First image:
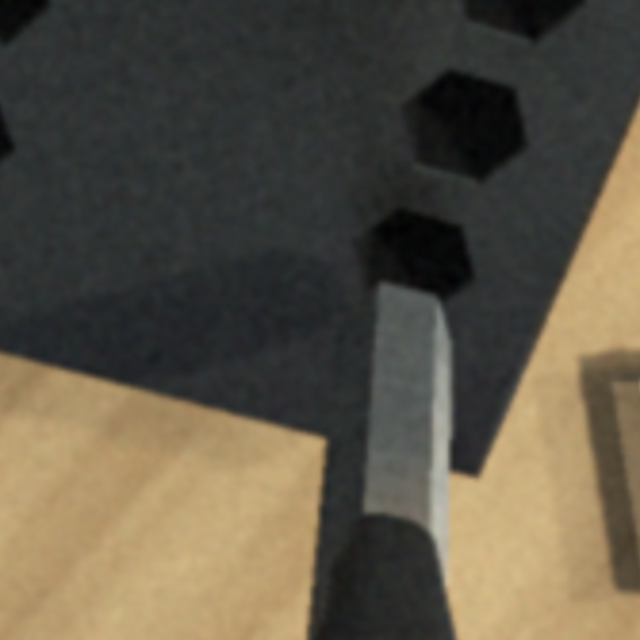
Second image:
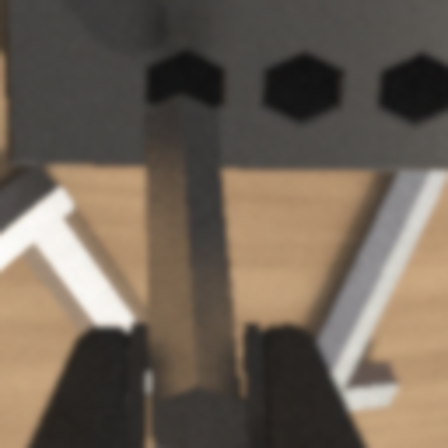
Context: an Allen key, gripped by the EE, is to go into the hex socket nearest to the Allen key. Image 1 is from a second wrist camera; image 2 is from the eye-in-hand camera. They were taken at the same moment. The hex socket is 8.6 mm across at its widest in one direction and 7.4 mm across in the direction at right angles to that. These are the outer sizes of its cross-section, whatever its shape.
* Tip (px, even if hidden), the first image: (394, 326)
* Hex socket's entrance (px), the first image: (412, 262)
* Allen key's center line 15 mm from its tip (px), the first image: (386, 466)
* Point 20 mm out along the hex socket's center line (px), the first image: (400, 446)
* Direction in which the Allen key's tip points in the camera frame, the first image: [-0.03, -0.54, 0.84]
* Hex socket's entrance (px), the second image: (185, 87)
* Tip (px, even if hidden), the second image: (180, 125)
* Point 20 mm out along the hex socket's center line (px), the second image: (184, 220)
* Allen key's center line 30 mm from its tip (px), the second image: (192, 353)
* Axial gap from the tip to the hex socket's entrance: 7.3 mm
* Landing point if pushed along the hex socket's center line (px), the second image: (180, 80)
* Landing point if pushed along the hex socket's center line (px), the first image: (399, 264)
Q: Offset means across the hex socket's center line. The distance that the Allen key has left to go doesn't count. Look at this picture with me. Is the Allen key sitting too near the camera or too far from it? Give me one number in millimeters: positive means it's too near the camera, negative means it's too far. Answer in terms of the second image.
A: +0.8 mm
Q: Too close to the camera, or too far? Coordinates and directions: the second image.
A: Too close.
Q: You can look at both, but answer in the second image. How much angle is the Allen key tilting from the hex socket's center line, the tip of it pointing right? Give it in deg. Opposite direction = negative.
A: -2
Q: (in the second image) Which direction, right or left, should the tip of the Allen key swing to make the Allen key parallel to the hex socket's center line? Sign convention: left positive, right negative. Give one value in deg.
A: -2
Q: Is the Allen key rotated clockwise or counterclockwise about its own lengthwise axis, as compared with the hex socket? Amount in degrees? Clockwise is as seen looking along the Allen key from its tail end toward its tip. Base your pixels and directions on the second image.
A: Counterclockwise, 2°
